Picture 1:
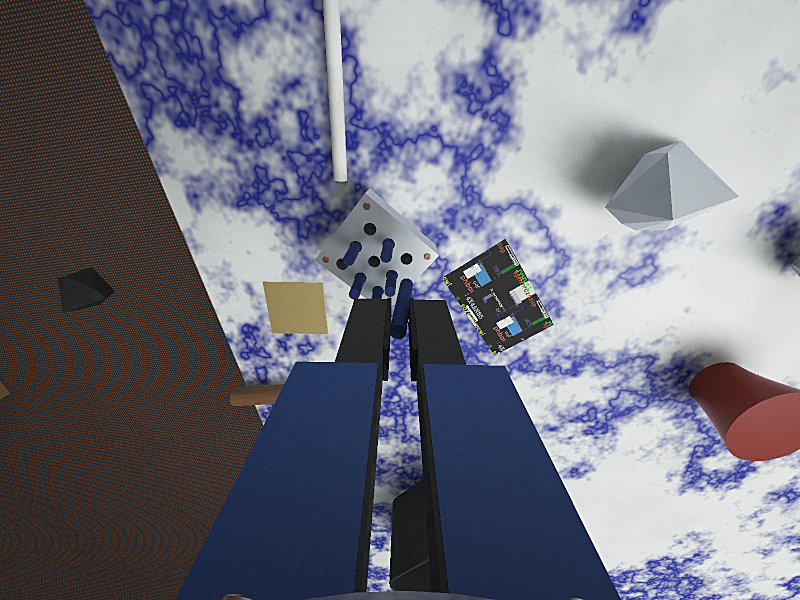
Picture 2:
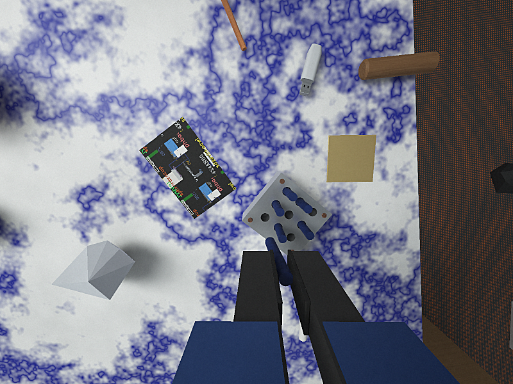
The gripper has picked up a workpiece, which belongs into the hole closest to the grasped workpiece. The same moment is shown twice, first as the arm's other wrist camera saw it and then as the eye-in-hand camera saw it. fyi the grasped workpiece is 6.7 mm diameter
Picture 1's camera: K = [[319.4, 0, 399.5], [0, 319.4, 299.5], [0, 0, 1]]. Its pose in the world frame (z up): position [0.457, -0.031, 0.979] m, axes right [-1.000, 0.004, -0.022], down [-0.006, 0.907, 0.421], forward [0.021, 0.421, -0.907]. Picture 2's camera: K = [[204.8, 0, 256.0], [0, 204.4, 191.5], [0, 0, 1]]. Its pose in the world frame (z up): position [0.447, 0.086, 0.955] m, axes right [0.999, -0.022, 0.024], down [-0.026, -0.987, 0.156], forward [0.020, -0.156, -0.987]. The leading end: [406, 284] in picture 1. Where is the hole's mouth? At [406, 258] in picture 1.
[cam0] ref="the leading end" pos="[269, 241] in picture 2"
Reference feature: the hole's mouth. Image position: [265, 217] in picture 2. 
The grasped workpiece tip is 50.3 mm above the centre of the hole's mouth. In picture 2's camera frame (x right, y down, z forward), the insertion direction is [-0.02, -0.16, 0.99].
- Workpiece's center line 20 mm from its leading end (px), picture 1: [403, 301]
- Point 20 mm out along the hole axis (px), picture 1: [406, 269]
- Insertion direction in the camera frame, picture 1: [0.02, -0.42, 0.91]
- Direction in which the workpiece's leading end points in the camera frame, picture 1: [0.09, -0.45, 0.89]
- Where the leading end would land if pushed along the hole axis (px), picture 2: [265, 219]
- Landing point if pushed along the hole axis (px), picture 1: [406, 255]
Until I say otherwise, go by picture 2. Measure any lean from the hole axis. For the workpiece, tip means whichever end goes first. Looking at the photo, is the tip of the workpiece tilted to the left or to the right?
To the left.
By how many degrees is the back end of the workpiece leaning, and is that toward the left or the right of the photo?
4.3°, toward the right.
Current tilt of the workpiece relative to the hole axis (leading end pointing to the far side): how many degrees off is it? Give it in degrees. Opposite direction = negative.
1.0
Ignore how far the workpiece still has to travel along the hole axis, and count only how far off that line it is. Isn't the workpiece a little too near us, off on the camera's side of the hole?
No
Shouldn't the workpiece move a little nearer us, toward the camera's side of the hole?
Yes
